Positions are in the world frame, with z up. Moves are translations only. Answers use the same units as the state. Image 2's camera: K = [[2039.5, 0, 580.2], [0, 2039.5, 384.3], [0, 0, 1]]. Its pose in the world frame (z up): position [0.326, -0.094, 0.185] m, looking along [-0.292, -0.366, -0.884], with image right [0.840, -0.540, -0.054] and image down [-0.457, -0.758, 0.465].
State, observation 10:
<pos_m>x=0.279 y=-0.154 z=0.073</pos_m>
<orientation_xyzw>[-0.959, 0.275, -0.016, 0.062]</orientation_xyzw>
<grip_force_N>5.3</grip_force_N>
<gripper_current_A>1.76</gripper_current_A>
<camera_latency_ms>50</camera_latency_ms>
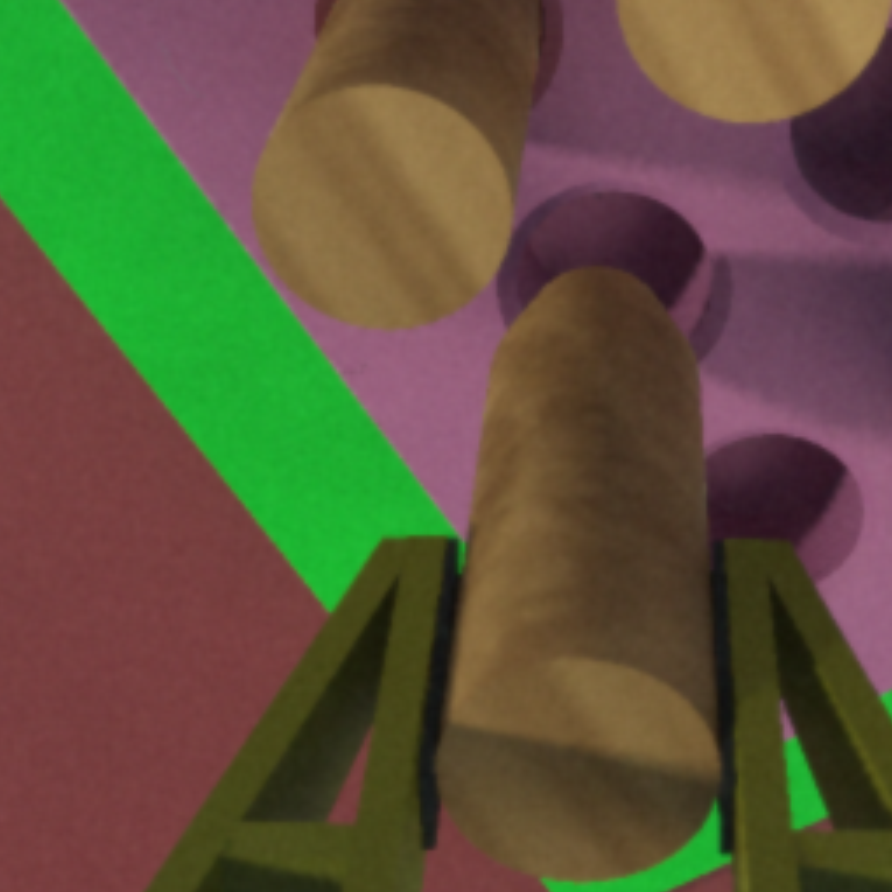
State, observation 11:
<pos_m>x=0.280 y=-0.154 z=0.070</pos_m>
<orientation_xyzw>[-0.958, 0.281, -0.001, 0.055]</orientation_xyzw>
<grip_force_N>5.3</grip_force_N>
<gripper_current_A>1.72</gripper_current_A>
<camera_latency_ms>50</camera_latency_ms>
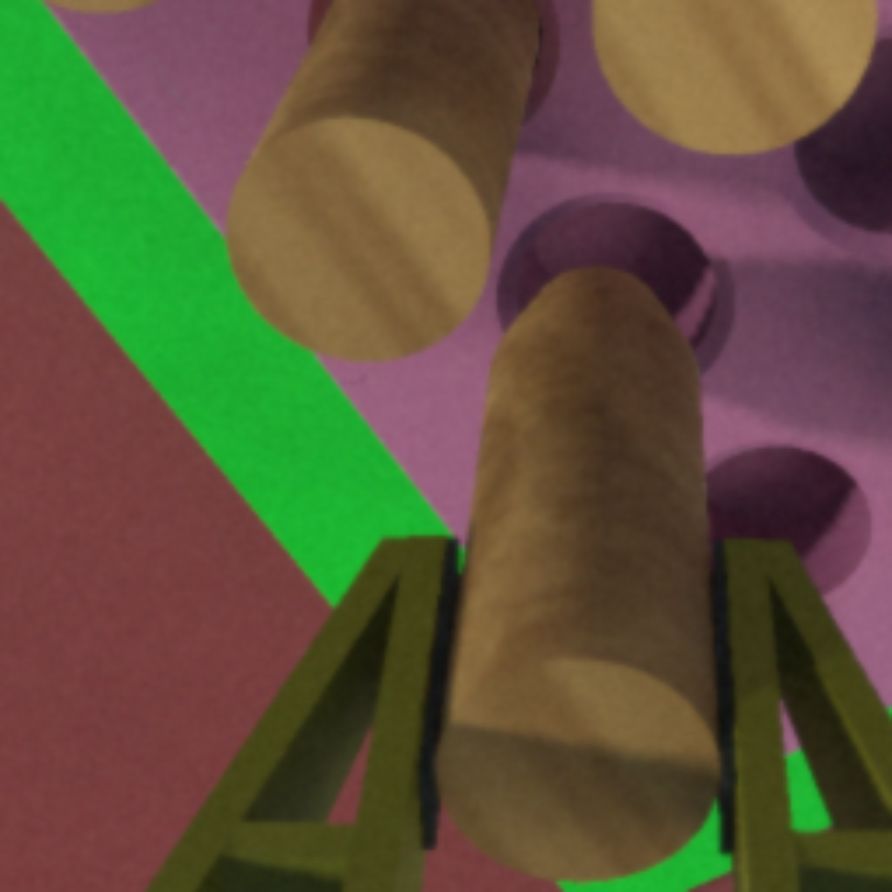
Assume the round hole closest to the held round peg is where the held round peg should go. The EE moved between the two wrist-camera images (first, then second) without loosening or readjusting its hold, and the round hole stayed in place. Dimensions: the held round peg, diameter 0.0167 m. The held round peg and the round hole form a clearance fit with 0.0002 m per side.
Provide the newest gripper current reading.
1.72 A

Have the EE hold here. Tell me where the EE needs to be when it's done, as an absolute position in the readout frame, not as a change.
x=0.280 y=-0.154 z=0.070

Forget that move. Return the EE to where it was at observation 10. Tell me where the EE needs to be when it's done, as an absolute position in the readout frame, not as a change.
x=0.279 y=-0.154 z=0.073
